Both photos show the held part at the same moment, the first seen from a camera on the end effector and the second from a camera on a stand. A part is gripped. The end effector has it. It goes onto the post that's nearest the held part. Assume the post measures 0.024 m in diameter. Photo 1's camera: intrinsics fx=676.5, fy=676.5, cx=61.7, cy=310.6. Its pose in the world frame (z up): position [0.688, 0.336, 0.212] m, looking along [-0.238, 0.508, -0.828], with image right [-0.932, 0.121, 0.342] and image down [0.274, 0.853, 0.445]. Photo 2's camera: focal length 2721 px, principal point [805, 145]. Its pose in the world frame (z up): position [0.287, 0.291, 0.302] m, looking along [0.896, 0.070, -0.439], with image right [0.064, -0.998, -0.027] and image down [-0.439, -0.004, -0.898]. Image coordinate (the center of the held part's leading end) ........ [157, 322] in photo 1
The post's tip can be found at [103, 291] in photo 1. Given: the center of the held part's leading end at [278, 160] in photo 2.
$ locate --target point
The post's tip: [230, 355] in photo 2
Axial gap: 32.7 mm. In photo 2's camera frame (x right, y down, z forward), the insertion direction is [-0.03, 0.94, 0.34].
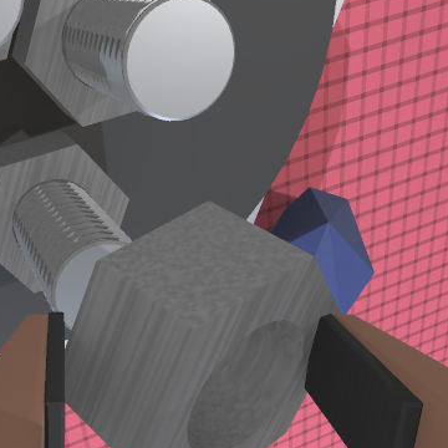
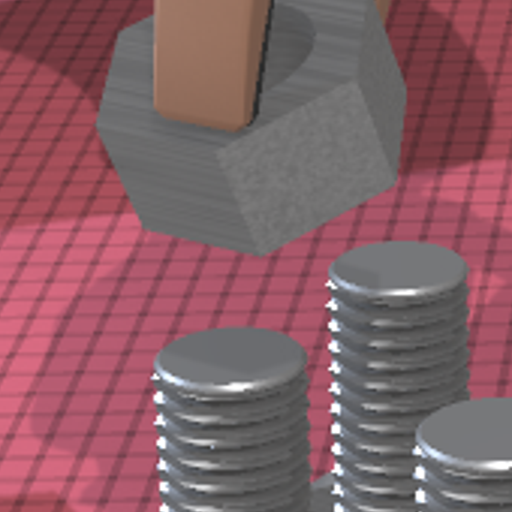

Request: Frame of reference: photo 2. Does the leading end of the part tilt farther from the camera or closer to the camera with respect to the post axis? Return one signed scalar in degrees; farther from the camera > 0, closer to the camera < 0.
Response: 17

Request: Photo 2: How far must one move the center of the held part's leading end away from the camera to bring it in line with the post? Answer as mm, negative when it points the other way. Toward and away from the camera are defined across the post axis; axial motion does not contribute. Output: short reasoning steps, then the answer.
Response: Photo 2: leading end at [278, 160], post at [230, 355]
Photo 1: leading end at [157, 322], post at [103, 291]
Let g be the gap along the axis, d the offset away from photo 2's camera, and s the offset to the right in photo 2
s ≈ 8.3 mm
In photo 2 it looks 28.6 mm out along the axis: 0.91 g + 0.41 d = 28.6
In photo 1 it looks 4.3 mm across the axis (right is positive): -0.99 d + 0.17 s = 4.3
Solving: g = 32.7 mm, d = -2.9 mm
Final answer: 2.9

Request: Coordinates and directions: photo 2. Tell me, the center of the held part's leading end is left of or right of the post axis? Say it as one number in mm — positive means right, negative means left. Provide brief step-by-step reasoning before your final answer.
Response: Leading end at [278, 160], post at [230, 355]
Gap along the axis ≈ 32.7 mm
Pushed straight on, it lands at [285, 360]
Its miss has a component of 54.8 px right
Scale that way ≈ 6.63 px/mm
Offset = 54.8 / 6.63 = 8.3 mm
Final answer: 8.3

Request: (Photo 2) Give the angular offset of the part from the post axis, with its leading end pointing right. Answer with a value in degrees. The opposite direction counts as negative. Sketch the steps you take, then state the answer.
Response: Leading end at [278, 160]
10 mm back along its center line: [257, 109]
If it were straight, that would be at [275, 96]
The difference has a component of 19.5 px left
At about 6.89 px/mm, that's 19.5 / 6.89 = 2.8 mm
Its rear end leans asin(2.8 / 10) = 16° that way, so its leading end points right
Final answer: 16
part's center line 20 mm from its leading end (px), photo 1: [245, 389]
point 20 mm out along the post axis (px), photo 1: [133, 333]
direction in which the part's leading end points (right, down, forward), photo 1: [-0.57, -0.49, 0.66]
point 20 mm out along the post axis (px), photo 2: [225, 234]
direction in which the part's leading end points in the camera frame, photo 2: [0.19, 0.75, 0.63]
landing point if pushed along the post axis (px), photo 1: [102, 253]

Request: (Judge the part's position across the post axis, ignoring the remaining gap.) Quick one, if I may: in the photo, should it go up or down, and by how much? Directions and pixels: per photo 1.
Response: Down, 8.8 mm

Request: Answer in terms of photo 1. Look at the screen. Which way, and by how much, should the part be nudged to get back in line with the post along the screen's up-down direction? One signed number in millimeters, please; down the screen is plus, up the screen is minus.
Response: +8.8 mm
